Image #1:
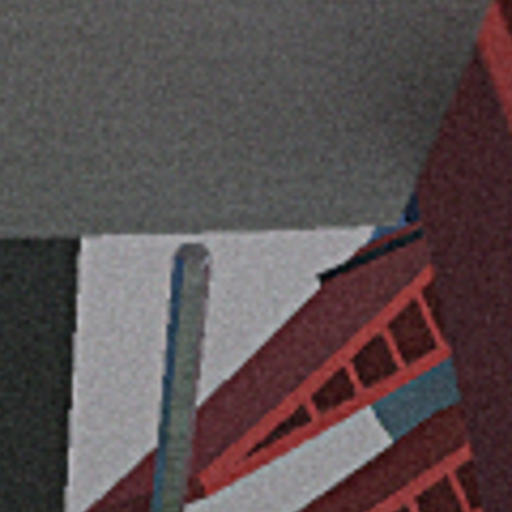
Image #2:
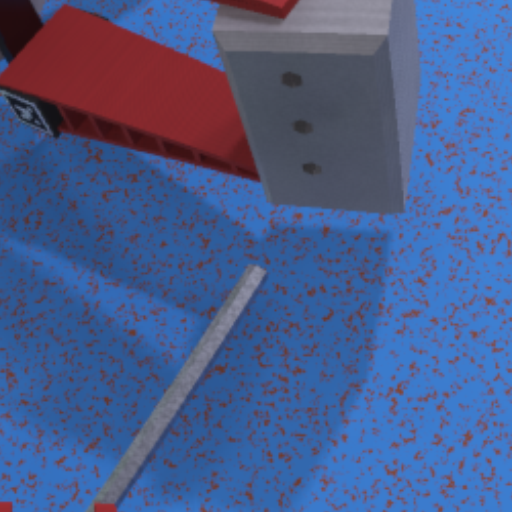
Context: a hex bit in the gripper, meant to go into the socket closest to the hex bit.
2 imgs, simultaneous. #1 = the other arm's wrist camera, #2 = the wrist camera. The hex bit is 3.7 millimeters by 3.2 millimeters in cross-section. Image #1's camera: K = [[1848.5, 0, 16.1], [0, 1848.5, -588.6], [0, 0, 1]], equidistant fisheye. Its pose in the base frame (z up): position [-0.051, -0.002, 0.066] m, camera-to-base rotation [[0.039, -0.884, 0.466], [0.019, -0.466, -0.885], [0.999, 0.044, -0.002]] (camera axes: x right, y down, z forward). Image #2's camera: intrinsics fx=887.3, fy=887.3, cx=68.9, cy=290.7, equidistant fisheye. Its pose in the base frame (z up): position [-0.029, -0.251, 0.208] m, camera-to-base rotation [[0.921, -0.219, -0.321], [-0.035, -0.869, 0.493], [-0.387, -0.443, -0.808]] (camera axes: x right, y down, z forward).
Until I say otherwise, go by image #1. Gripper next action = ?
Swing the hex bit's back end 5° left and 18° away from the camera, pivoting on its tip. Shift the hex bit 1.3 mm right and 1.4 mm towards the camera. Then push it straight in.
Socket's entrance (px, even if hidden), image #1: [245, 86]
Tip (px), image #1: [192, 253]
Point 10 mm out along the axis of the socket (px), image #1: [232, 142]
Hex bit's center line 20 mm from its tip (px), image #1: [181, 375]
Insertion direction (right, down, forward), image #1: [0.00, -0.74, -0.67]
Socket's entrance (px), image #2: [291, 79]
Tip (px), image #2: [259, 269]
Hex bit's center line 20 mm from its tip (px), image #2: [192, 373]
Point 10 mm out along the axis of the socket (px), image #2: [281, 123]
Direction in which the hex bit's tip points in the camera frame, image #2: [0.56, -0.80, 0.22]
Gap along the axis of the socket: 38.7 mm
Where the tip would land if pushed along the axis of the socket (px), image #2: [301, 83]
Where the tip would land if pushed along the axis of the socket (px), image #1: [232, 68]
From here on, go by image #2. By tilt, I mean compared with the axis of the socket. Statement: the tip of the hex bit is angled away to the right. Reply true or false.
true
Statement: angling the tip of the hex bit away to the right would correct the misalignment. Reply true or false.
false
